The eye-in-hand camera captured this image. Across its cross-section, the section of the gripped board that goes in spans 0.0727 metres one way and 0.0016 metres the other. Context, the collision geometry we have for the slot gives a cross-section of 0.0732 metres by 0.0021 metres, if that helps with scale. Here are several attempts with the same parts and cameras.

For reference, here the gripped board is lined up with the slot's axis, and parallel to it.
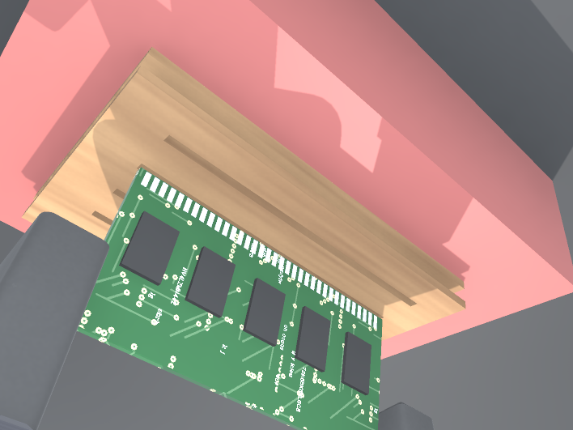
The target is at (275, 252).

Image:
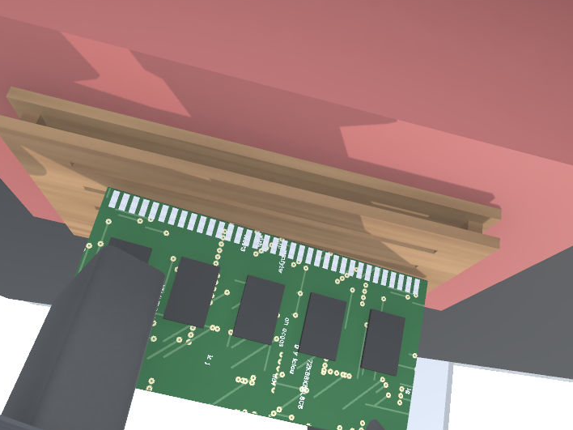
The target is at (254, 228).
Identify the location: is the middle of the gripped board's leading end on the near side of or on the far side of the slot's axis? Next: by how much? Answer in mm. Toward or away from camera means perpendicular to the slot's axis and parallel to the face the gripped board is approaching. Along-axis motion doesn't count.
1.0 mm to the far side
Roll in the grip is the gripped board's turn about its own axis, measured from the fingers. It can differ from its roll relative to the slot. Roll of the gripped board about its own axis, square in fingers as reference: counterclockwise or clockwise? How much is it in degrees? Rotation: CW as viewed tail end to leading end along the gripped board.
20° counterclockwise
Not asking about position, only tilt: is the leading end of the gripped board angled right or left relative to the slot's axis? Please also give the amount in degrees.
1° right
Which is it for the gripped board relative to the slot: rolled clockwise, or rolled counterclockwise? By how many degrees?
8° clockwise
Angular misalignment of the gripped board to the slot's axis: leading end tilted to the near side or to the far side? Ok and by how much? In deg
3° to the near side
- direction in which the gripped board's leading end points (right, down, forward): [0.21, -0.92, 0.33]
